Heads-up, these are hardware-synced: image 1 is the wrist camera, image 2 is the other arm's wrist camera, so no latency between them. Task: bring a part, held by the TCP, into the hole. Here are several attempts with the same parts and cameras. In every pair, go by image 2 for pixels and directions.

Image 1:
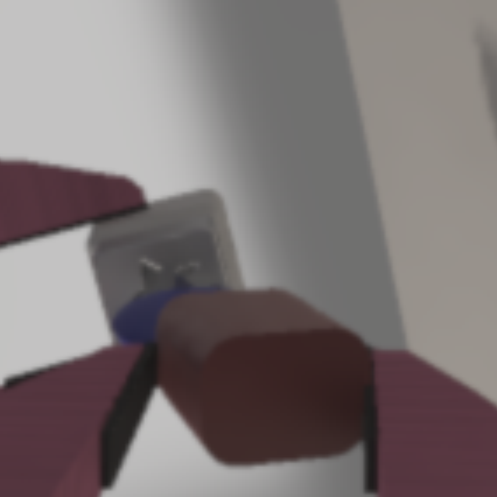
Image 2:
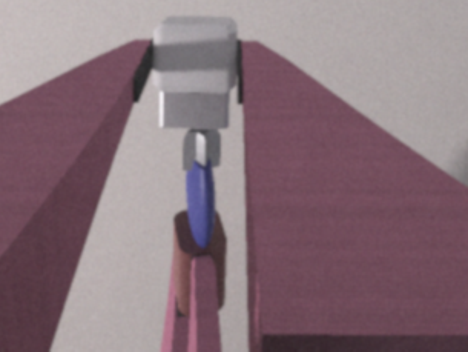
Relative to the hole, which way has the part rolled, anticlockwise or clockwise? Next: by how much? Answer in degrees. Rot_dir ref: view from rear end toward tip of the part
clockwise, 14°
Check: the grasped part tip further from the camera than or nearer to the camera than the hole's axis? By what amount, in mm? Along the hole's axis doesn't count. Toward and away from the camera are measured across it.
further, 1.0 mm
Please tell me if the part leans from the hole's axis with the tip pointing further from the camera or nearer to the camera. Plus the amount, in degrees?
nearer, 14°
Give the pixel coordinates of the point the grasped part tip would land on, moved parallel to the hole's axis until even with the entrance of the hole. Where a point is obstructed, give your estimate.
[201, 117]

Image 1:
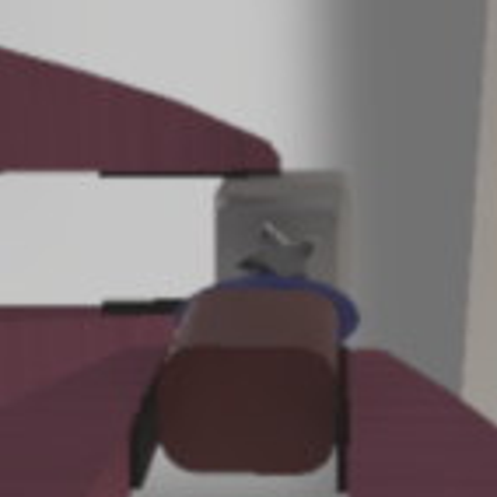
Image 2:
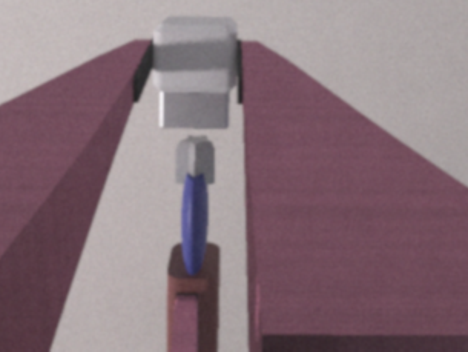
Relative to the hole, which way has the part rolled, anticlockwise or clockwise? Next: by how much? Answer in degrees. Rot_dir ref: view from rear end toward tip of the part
0°
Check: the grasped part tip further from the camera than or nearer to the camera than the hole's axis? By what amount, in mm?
0.0 mm
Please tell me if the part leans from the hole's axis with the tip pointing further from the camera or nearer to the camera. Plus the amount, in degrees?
0°
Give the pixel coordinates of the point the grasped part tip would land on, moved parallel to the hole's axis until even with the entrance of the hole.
[196, 118]

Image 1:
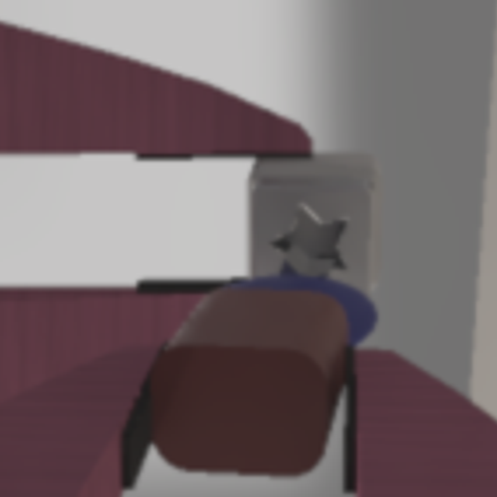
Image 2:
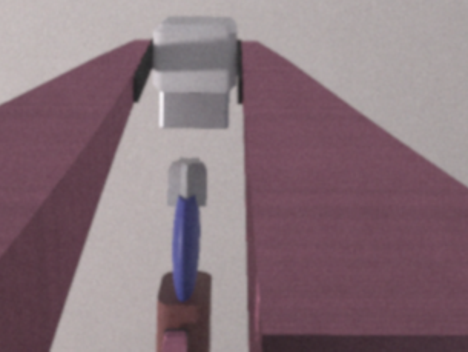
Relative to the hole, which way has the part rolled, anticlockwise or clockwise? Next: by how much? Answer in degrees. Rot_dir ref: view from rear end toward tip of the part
0°
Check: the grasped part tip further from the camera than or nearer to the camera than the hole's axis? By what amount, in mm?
nearer, 0.4 mm
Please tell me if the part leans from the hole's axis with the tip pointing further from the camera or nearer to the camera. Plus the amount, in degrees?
further, 5°
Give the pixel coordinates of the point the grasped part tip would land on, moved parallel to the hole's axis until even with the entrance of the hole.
[188, 118]
